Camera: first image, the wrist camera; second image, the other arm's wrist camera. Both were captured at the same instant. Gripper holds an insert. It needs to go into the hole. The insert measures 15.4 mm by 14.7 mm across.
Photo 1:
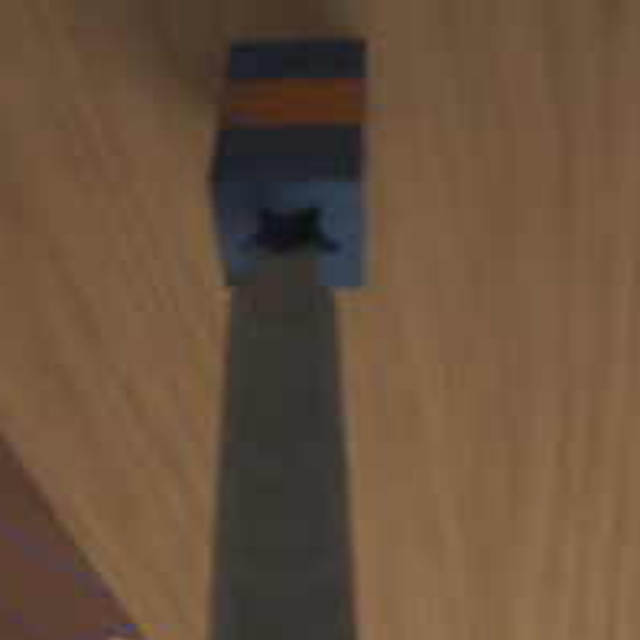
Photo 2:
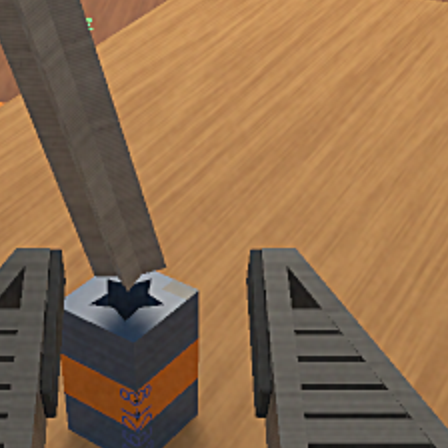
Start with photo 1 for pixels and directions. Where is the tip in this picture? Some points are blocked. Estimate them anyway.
[282, 280]
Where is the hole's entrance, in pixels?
[289, 237]
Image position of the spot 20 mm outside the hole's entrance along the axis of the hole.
[280, 337]
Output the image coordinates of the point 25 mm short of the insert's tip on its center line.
[282, 382]
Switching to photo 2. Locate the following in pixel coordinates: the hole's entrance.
[127, 297]
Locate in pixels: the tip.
[132, 265]
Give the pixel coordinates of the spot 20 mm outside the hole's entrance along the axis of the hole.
[123, 216]
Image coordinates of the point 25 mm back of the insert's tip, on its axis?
[98, 171]
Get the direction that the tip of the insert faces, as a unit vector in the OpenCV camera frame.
[0.24, 0.66, 0.71]
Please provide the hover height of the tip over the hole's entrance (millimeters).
7.9
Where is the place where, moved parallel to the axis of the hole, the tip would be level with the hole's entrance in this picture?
[133, 295]
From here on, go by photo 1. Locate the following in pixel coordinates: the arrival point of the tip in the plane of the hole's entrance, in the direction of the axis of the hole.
[286, 243]
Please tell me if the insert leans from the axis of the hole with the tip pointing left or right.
Left
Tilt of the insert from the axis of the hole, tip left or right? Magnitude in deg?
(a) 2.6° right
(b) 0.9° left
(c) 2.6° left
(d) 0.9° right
c
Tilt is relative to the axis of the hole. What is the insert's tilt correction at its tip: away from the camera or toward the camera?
The tip needs 15.1° toward the camera.
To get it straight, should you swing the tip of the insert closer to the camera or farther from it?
closer
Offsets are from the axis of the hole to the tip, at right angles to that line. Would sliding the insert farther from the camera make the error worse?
Yes
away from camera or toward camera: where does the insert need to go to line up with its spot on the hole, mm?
toward camera, 1.3 mm
